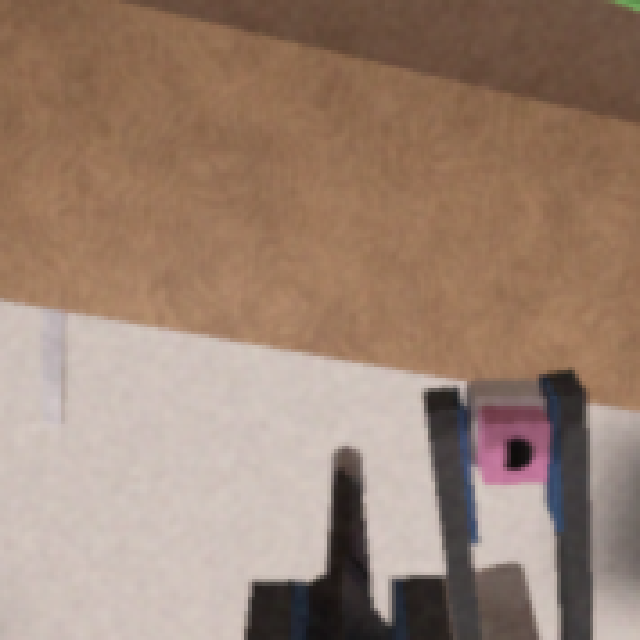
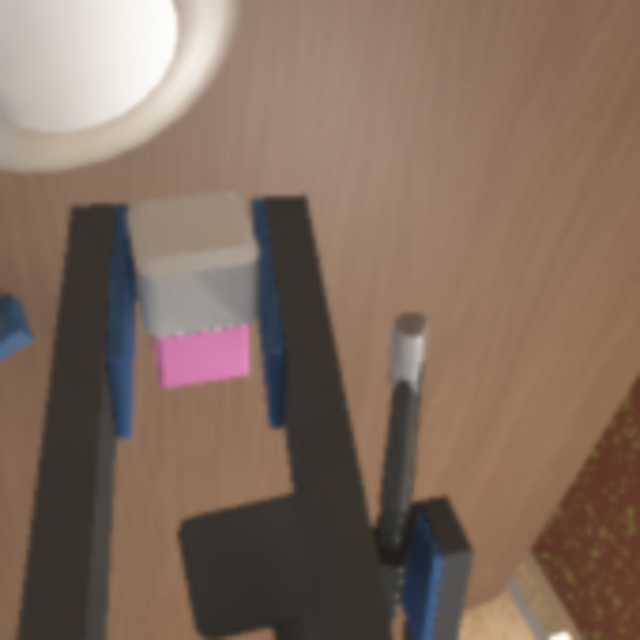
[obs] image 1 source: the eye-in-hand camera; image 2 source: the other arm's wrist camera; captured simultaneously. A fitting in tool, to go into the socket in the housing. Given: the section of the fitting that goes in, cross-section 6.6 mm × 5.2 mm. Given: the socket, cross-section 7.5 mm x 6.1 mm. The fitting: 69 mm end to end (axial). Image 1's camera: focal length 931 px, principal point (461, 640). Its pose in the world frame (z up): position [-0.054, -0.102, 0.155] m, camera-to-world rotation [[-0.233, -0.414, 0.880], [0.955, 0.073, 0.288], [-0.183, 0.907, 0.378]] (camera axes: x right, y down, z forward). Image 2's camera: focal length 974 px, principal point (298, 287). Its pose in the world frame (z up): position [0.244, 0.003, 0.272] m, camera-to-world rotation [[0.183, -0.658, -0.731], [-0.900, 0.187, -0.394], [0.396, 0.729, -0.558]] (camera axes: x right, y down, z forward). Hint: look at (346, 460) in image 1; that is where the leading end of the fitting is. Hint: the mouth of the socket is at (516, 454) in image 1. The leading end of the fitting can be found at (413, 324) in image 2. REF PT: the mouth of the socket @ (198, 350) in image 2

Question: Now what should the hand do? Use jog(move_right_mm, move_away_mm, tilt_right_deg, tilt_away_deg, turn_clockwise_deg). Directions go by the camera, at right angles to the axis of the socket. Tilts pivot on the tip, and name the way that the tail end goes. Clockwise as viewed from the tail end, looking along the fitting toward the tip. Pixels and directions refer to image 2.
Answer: jog(-33.2, -9.1, -1, 4, 32)
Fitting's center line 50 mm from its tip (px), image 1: (349, 610)
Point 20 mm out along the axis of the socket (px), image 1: (532, 497)
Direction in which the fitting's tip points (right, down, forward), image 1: [-0.11, -0.62, 0.78]
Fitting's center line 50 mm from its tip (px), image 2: (392, 530)
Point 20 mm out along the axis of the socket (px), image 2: (204, 437)
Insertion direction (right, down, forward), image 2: [0.02, -0.76, -0.65]
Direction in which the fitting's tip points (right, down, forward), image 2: [0.01, -0.80, -0.59]
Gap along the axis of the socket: 1.3 mm
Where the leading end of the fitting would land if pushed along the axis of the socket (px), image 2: (414, 318)
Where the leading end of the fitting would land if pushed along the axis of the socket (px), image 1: (346, 458)
